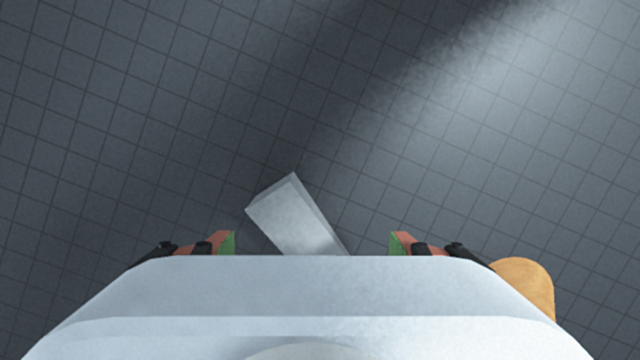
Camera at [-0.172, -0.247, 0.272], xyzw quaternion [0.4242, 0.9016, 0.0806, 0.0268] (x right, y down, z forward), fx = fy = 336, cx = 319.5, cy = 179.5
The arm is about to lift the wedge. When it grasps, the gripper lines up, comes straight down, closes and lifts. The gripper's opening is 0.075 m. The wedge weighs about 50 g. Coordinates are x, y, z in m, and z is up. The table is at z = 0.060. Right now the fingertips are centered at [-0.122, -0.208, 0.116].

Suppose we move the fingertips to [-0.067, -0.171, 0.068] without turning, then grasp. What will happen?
The fingers miss it, and close on air.
